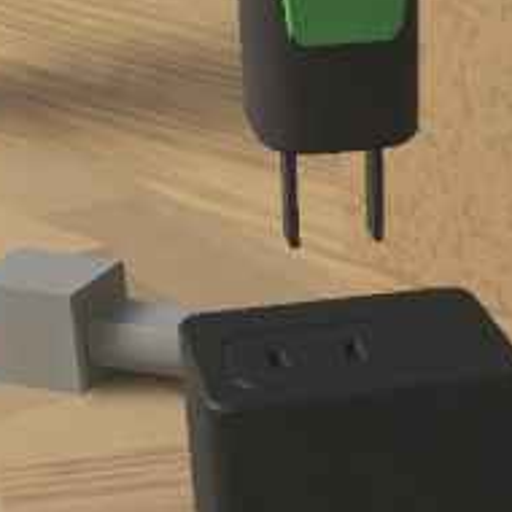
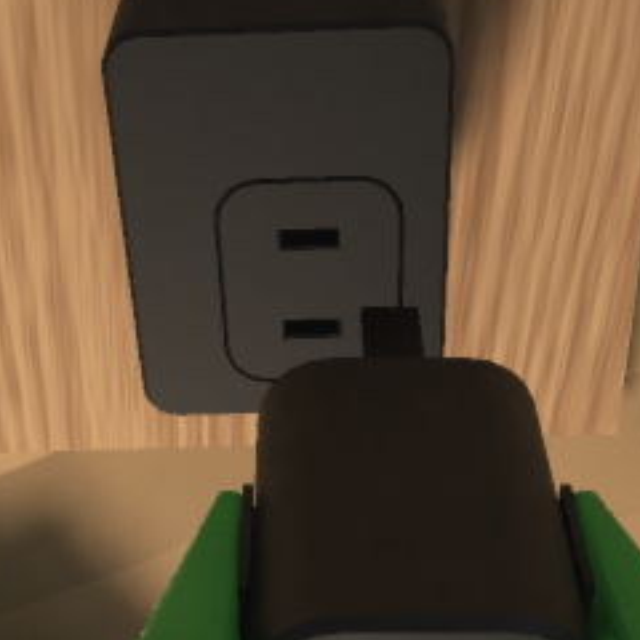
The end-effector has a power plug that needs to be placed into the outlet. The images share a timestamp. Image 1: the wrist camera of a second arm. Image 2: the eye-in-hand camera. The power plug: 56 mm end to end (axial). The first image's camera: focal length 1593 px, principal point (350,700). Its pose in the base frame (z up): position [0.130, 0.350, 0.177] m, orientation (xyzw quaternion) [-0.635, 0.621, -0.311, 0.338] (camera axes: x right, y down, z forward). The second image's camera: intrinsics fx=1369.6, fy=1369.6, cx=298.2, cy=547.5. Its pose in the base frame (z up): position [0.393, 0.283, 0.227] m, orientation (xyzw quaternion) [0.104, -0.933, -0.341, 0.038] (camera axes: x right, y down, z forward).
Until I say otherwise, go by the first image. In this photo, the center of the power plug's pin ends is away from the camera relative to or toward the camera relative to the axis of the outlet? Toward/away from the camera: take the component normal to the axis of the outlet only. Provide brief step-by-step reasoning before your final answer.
The first image: tip at (333,239), outlet at (314,353)
The second image: tip at (386,360), outlet at (311,284)
Let g be the gap along the axis, d the offset away from the first image's camera, and s the offset to the right in the first image
s ≈ 3.6 mm
In the first image it looks 16.5 mm out along the axis: 0.92 g + 0.39 d = 16.5
In the second image it looks 8.4 mm across the axis (right is positive): -0.98 d + 0.18 s = 8.4
Solving: g = 21.3 mm, d = -7.9 mm
Answer: toward
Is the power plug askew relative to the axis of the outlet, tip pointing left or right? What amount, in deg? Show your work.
Tip at (333,239)
20 mm back along its center line: (329,101)
If it were straight, that would be at (329,101)
The difference has a component of 0.0 px left
At about 7.01 px/mm, that's 0.0 / 7.01 = 0.0 mm
Its tail end leans asin(0.0 / 20) = 0° that way
Answer: 0 degrees
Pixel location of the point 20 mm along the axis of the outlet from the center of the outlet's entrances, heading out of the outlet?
(309,231)
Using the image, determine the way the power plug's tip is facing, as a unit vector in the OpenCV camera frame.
[0.02, 0.82, 0.58]
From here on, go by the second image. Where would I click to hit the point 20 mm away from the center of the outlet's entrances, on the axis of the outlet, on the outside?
(312,371)
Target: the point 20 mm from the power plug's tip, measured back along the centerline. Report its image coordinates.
(396,466)
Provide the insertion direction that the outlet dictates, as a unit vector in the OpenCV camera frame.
[0.00, -0.64, 0.76]
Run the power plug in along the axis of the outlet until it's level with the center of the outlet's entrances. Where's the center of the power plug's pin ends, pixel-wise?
(378,268)
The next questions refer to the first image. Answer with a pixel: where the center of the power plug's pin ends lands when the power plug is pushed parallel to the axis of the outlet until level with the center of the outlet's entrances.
(337,372)
